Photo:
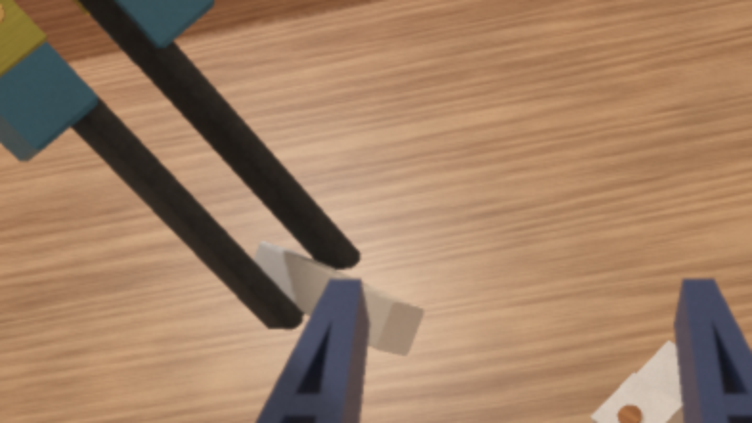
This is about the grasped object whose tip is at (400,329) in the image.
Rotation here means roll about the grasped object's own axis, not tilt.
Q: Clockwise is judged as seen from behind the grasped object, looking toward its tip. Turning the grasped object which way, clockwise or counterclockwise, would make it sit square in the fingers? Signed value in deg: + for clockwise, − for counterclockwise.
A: -31
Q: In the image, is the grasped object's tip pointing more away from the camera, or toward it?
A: toward
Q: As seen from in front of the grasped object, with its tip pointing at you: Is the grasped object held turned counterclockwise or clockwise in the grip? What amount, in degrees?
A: 31 deg counterclockwise
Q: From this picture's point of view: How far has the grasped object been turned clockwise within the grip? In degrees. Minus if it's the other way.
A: -31
